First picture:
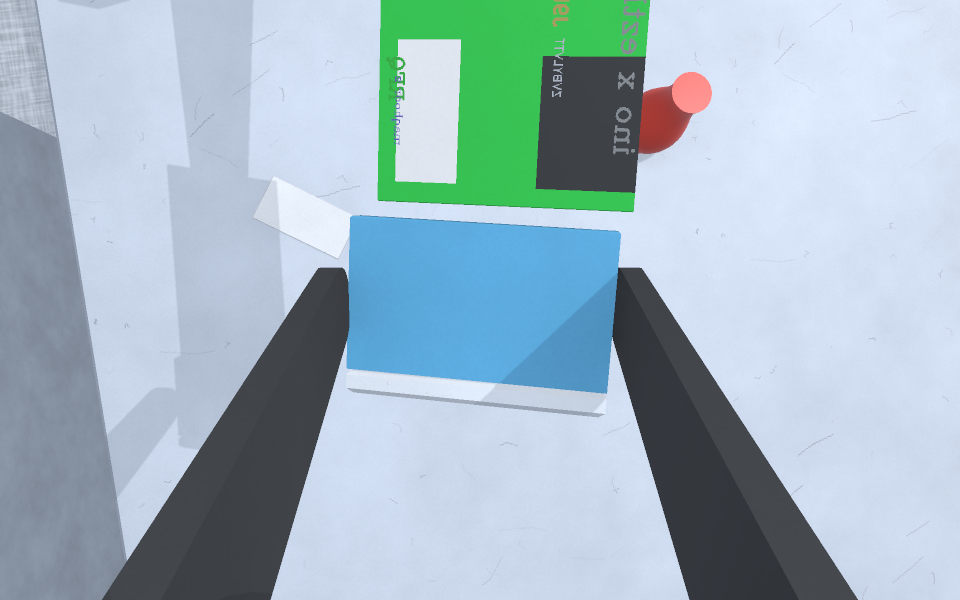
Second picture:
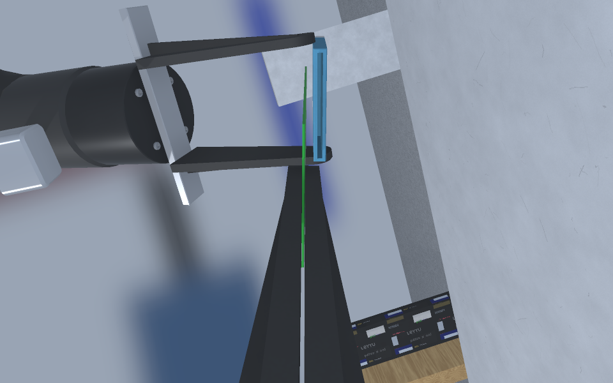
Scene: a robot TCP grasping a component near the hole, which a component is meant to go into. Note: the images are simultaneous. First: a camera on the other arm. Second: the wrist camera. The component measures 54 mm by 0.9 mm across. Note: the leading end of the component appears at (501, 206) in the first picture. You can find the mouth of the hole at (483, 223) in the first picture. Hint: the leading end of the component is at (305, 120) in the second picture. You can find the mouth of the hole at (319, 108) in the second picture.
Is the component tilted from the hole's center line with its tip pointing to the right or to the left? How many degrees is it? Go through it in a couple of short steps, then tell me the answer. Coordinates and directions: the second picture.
Tip at (305, 120)
50 mm back along its center line: (304, 159)
If it were straight, that would be at (305, 160)
The difference has a component of 0.6 px to the left
At about 2.45 px/mm, that's 0.6 / 2.45 = 0.2 mm
Its back end leans asin(0.2 / 50) = 0° that way
So: 0°
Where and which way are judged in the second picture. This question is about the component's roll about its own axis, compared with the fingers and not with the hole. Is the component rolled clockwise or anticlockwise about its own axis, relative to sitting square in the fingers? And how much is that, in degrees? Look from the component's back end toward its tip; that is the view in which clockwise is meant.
0°
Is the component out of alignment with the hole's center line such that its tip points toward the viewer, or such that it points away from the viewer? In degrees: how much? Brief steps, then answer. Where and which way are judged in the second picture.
If it were straight, the component would be seen about 19° from end-on
It's seen about 18° from end-on
Its back end leans 19 - 18 = 1° toward the viewer, so its tip points away from the viewer
So: Away, 1°
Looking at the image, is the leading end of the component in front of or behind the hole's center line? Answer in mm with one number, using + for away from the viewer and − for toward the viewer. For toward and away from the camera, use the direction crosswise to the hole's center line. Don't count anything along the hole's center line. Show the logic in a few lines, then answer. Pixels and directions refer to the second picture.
The second picture: tip at (305, 120), hole at (319, 108)
The first picture: tip at (501, 206), hole at (483, 223)
Let g be the gap along the axis, d the offset away from the second picture's camera, and s the offset to the right in the second picture
s ≈ -7.7 mm
In the second picture it looks 5.0 mm out along the axis: 0.3 g + 0.95 d + 0.06 s = 5.0
In the first picture it looks 3.7 mm out along the axis: 1.0 g + 0.04 s = 3.7
Solving: g = 4.0 mm, d = 4.5 mm
So: 4.5
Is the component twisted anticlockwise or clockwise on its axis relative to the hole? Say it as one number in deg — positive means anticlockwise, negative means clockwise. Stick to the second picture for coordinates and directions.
-1
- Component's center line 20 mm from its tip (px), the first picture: (506, 107)
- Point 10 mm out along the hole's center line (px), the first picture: (486, 177)
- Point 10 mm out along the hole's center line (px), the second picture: (320, 115)
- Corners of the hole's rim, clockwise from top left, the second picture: (317, 52), (323, 52), (322, 158), (317, 158)
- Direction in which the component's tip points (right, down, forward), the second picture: [0.01, -0.47, 0.88]
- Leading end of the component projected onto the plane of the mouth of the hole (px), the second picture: (305, 117)
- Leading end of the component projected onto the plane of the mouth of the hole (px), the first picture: (500, 225)
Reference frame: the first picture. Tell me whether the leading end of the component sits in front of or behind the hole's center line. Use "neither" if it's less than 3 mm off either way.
In front
